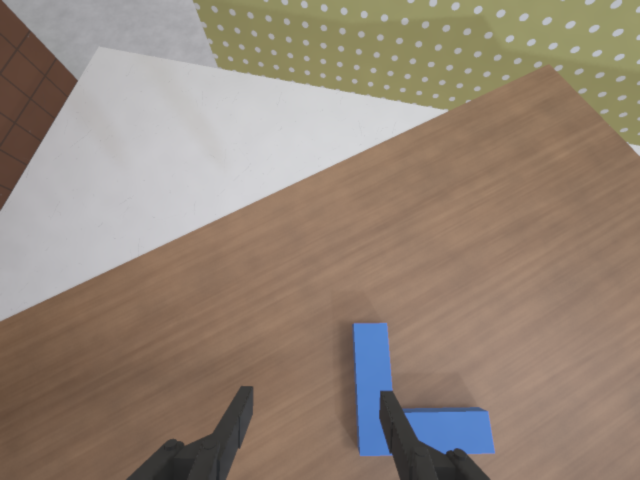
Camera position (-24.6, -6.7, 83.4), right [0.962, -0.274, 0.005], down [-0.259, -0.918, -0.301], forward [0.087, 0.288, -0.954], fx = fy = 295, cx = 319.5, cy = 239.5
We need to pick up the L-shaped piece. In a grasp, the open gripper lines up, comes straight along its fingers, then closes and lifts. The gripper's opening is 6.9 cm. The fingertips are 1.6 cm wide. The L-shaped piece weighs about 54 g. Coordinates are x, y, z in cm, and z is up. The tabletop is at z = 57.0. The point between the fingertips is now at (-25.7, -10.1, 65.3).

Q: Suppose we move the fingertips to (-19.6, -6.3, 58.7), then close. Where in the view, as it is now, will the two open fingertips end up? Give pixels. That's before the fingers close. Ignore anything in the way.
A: (333, 310) and (418, 312)

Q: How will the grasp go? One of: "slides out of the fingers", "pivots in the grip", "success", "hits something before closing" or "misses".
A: misses

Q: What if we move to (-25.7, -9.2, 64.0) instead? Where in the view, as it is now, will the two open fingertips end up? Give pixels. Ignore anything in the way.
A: (255, 379) and (370, 383)

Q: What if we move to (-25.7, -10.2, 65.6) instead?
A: (252, 403) and (381, 407)
